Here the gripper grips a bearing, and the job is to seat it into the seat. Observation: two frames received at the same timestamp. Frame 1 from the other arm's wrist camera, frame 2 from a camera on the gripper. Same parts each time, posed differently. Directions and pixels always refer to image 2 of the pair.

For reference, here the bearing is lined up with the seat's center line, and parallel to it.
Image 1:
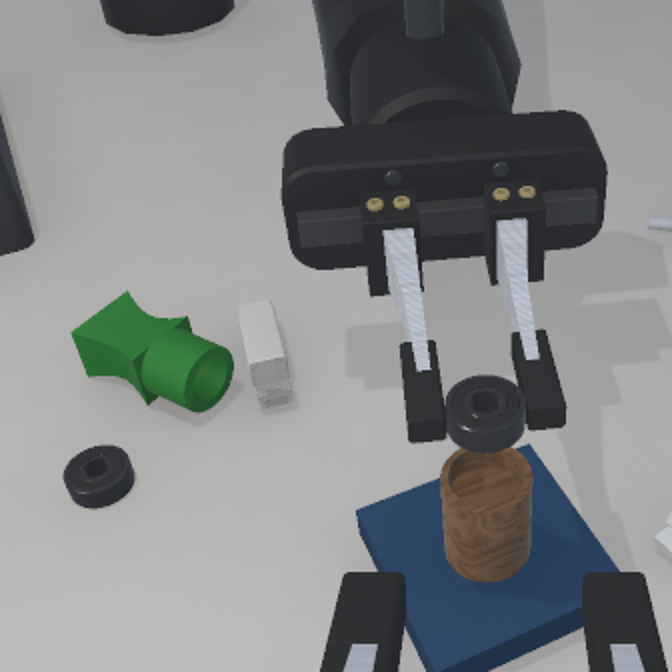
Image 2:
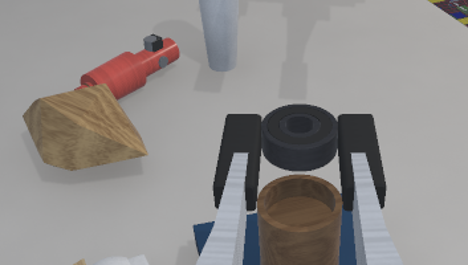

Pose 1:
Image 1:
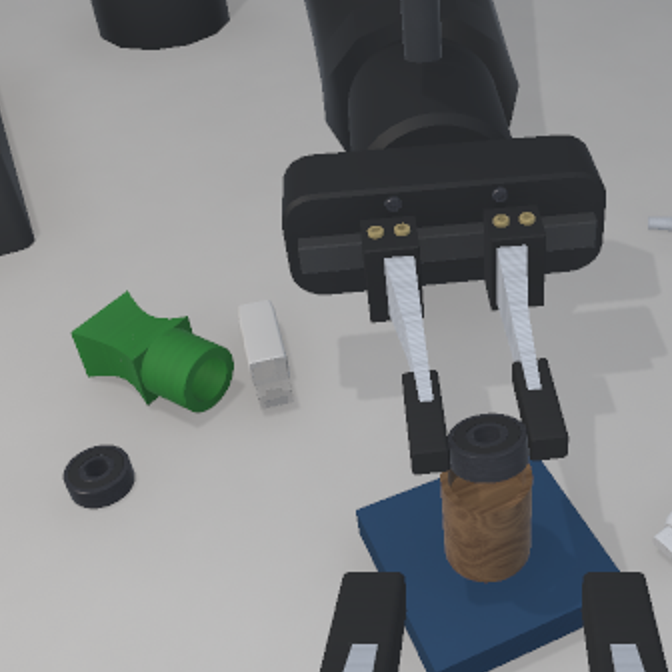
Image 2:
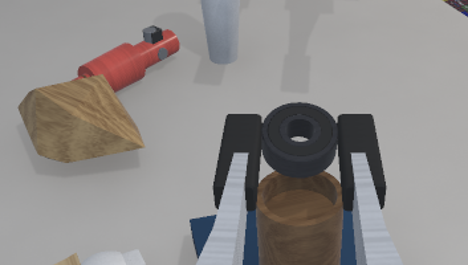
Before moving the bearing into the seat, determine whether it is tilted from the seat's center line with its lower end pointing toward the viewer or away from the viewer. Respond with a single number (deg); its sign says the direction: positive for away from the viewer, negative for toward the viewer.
14.5
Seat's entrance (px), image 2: (299, 194)
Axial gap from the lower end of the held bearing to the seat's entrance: 12.8 mm
